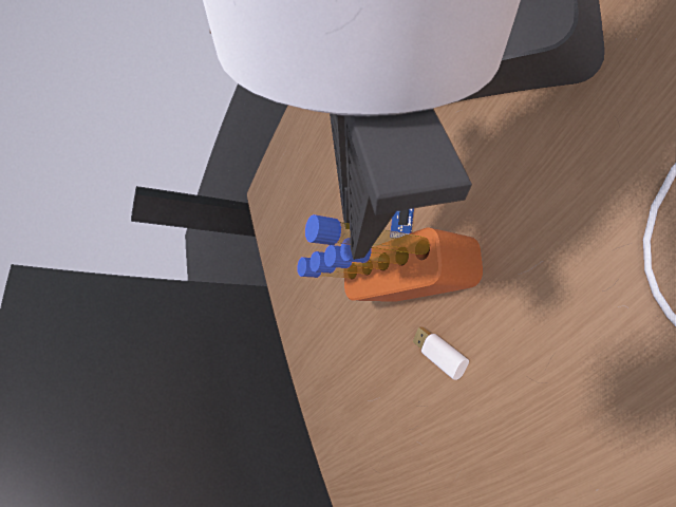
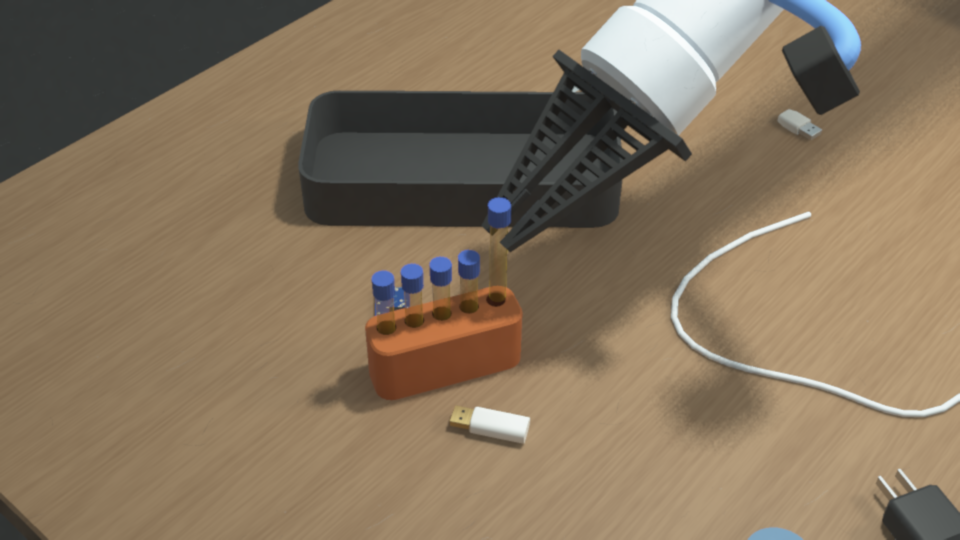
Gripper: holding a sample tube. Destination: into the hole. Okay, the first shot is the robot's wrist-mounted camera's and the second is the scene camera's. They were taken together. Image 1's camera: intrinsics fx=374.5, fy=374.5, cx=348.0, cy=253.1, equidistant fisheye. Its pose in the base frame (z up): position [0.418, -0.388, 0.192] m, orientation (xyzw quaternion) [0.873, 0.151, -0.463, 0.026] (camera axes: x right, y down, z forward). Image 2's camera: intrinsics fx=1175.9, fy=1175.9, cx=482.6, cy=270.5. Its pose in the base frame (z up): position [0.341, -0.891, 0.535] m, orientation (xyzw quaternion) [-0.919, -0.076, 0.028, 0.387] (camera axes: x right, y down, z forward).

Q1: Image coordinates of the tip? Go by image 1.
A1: [424, 245]
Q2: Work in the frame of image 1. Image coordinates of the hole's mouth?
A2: [422, 250]
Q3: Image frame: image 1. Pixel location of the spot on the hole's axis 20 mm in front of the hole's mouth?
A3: [396, 246]
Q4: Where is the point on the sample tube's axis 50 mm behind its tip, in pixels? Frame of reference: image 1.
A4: [351, 234]
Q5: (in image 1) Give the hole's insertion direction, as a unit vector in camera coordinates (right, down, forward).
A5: [0.82, 0.10, 0.57]
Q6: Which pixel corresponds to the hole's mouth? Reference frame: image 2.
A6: [495, 299]
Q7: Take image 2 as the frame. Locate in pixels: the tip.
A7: [497, 296]
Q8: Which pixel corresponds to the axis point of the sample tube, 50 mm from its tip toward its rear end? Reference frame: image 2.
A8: [498, 233]
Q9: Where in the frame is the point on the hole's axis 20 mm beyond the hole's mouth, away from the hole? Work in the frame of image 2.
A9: [496, 275]
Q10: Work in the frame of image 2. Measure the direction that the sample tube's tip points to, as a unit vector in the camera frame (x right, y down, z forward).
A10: [-0.01, 0.71, 0.70]
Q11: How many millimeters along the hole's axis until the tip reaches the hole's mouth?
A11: 0.1 mm
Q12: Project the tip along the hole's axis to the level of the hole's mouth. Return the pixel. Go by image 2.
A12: [497, 296]
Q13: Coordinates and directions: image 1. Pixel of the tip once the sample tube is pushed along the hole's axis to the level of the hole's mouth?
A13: [424, 245]
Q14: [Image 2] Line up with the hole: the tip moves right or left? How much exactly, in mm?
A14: left, 0.9 mm
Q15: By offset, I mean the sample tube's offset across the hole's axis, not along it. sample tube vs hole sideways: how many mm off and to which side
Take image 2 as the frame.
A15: 0.9 mm, right
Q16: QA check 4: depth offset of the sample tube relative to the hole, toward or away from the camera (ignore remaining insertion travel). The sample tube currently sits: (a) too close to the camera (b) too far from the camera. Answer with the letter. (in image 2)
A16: b
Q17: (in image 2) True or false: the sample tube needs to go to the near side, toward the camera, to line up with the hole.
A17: True
